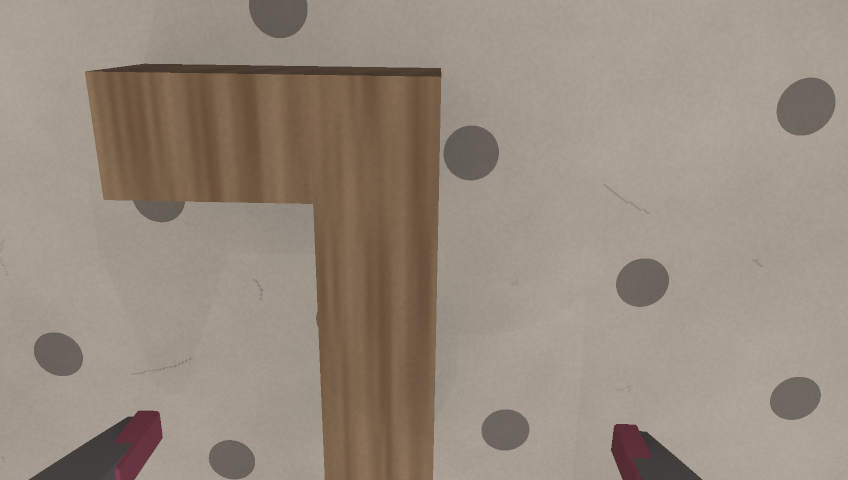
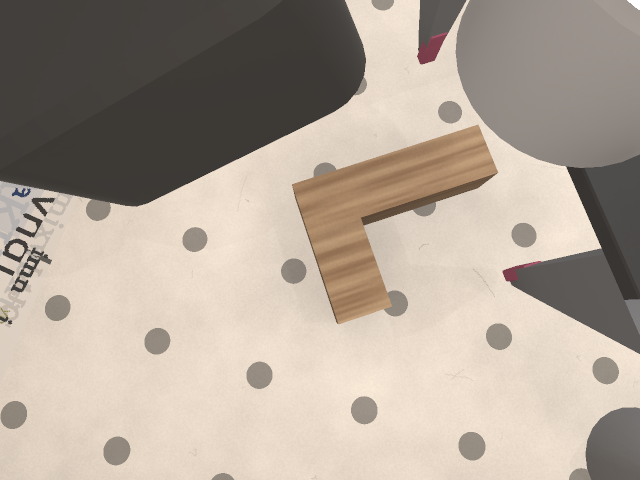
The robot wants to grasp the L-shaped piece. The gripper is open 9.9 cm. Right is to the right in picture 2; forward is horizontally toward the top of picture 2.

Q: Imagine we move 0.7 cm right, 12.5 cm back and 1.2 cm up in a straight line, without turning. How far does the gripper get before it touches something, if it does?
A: About 4.2 cm
